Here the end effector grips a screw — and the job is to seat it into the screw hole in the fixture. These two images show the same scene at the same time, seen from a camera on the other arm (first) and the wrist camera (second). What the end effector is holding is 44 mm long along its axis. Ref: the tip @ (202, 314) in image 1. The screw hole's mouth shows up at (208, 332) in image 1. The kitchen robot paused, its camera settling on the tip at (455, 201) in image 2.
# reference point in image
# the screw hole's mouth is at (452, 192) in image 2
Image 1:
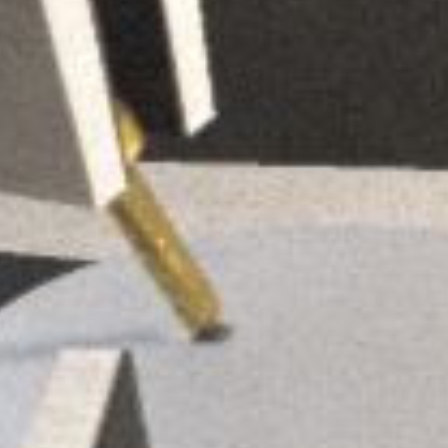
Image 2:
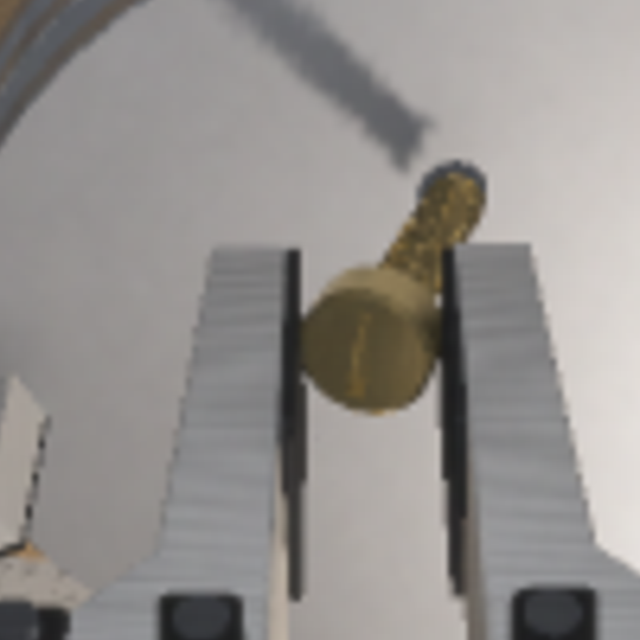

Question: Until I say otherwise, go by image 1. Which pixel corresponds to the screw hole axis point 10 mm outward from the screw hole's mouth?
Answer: (204, 281)
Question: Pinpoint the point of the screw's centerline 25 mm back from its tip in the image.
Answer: (135, 211)
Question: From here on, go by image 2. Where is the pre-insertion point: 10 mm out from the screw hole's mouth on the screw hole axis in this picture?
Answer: (467, 235)
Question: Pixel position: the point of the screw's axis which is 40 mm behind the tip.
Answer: (372, 340)
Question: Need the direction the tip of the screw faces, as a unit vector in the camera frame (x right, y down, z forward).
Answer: [0.28, -0.46, 0.84]
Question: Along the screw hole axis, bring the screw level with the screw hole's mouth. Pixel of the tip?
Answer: (450, 186)
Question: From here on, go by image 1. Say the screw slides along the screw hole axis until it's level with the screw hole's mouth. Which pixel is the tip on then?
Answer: (204, 332)
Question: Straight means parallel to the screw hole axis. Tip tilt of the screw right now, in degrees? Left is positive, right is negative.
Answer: -22°
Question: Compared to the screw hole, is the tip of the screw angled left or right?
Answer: Right.
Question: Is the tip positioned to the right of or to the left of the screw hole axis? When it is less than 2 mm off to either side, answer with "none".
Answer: none
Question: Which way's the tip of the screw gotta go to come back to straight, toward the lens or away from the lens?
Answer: Toward
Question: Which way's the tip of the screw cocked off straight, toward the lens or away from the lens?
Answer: Away
